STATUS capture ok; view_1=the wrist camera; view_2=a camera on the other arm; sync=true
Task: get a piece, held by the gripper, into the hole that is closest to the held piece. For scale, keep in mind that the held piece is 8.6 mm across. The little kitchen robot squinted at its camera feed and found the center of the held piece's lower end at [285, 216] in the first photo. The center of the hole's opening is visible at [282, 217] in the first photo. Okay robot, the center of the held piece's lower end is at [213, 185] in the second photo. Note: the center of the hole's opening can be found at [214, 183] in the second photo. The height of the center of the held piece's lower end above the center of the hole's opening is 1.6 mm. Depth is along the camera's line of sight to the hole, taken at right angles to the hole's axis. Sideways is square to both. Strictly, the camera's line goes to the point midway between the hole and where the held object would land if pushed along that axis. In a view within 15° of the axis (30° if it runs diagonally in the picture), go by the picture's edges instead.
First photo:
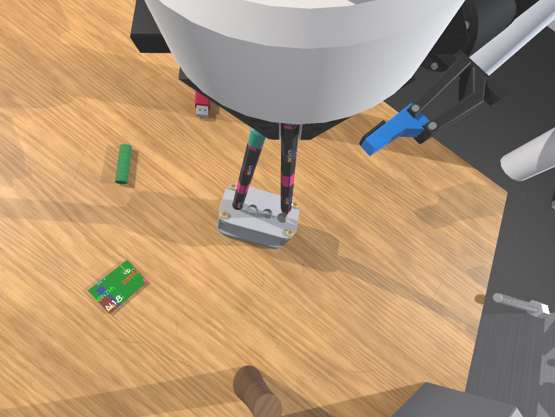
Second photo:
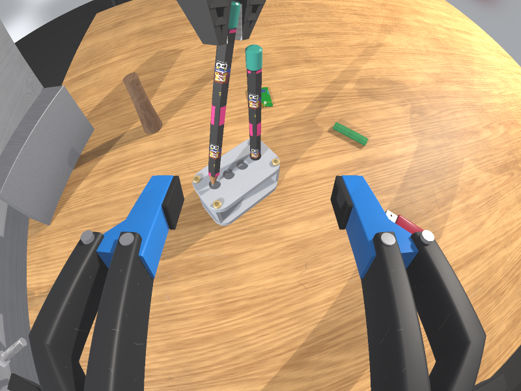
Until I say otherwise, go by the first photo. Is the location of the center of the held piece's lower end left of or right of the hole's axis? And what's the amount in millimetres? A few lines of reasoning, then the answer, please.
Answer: Bottom at [285, 216], hole at [282, 217]
Gap along the axis ≈ 1.6 mm
Pushed straight in, it lands at [285, 217]
Its miss has a component of 2.8 px right
Scale that way ≈ 1.14 px/mm
Offset = 2.8 / 1.14 = 2.5 mm
Final answer: 2.5 mm right
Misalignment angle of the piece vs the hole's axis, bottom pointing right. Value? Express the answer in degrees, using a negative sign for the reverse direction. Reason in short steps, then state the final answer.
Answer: Bottom at [285, 216]
50 mm back along its center line: [286, 187]
If it were straight, that would be at [306, 189]
The difference has a component of 18.6 px left
At about 1.42 px/mm, that's 18.6 / 1.42 = 13.1 mm
Its top leans asin(13.1 / 50) = 15° that way, so its bottom points right
Final answer: 15
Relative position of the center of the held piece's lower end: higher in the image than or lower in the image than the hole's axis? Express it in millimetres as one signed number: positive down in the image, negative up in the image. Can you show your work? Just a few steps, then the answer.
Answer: Bottom at [285, 216], hole at [282, 217]
Gap along the axis ≈ 1.6 mm
Pushed straight in, it lands at [285, 217]
Its miss has a component of 0.9 px up in the image
Scale that way ≈ 1.09 px/mm
Offset = 0.9 / 1.09 = 0.8 mm
Final answer: -0.8
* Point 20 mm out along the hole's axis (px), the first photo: [289, 208]
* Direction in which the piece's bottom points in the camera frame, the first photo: [0.01, 0.41, 0.91]
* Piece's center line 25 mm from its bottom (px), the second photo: [214, 162]
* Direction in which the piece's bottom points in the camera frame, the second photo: [-0.17, 0.59, 0.79]
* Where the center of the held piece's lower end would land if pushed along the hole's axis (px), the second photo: [213, 186]
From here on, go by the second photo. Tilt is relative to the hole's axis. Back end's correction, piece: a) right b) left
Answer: b
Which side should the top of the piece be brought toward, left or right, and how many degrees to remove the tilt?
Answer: Left, 13°
